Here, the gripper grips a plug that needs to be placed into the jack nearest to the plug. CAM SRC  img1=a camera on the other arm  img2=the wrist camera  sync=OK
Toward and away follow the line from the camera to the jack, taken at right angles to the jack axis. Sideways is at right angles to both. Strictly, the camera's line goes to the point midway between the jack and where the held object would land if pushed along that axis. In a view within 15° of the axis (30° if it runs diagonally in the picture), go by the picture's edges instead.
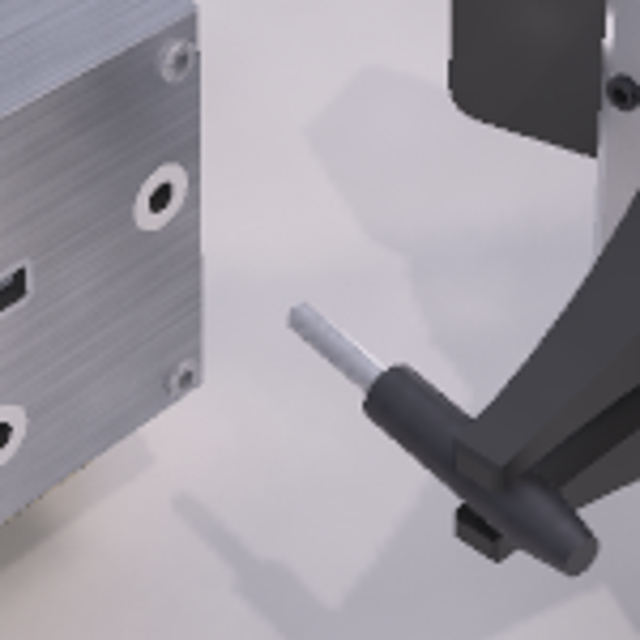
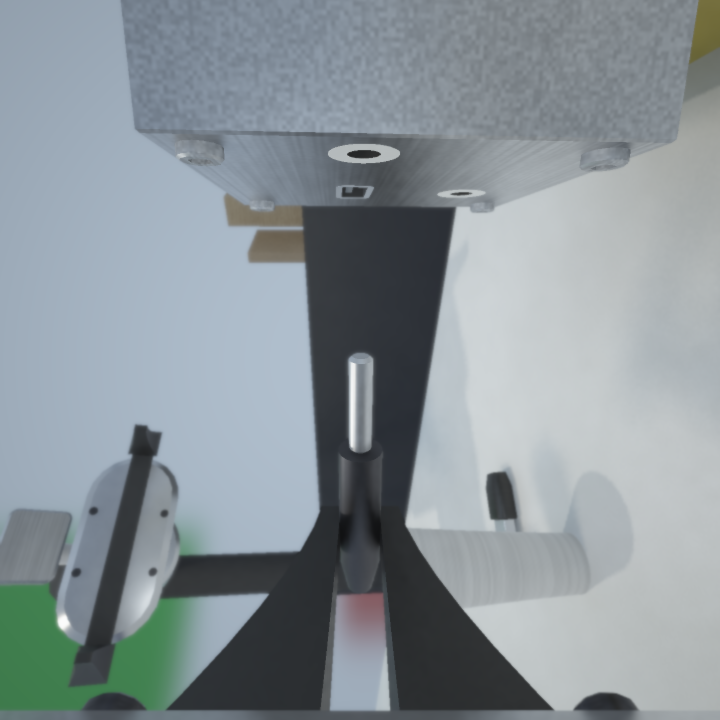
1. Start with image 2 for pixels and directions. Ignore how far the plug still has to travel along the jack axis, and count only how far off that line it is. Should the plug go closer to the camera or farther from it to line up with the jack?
Closer
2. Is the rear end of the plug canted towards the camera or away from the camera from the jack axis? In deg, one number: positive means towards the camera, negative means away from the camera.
-9.4
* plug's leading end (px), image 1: (296, 313)
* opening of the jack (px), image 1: (160, 197)
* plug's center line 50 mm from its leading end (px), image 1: (573, 550)
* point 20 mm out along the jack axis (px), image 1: (270, 263)
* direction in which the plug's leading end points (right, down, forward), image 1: [-0.61, -0.44, 0.66]
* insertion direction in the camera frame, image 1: [-0.73, -0.38, 0.57]
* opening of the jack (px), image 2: (364, 154)
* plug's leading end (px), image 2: (360, 355)
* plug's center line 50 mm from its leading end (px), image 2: (359, 578)
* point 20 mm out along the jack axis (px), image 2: (363, 301)
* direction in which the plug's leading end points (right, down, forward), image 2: [0.00, -0.93, -0.38]
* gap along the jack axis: 29.2 mm
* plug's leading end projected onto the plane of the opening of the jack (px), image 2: (360, 163)
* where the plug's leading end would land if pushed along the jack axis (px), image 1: (133, 213)
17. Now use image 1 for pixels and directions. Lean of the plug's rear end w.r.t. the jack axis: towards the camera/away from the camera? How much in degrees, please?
towards, 6.0°
